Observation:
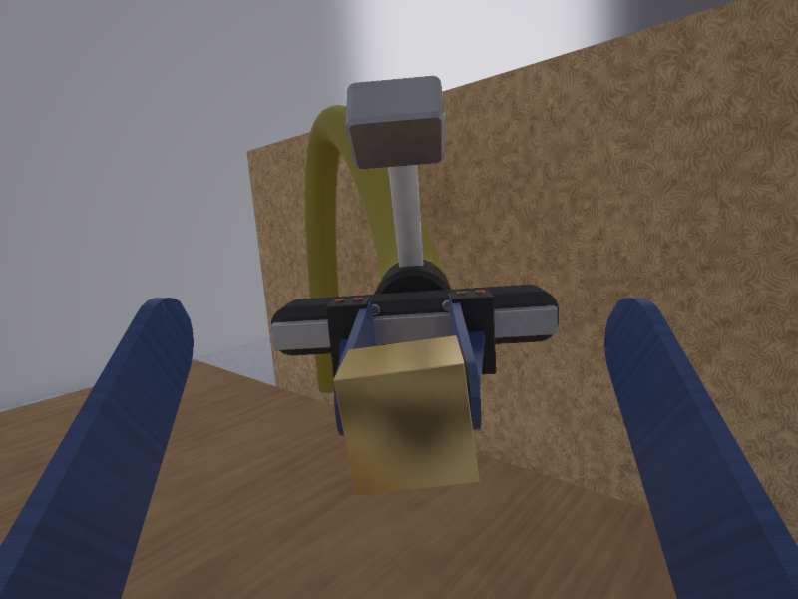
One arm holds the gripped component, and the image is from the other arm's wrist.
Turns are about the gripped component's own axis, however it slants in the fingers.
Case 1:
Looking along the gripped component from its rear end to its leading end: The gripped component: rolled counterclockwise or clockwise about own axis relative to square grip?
Clockwise
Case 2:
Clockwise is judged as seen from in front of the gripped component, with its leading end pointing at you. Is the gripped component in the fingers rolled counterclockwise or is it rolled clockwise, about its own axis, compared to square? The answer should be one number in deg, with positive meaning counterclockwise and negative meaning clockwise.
4
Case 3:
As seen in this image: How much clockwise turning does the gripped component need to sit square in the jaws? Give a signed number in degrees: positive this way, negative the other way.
4
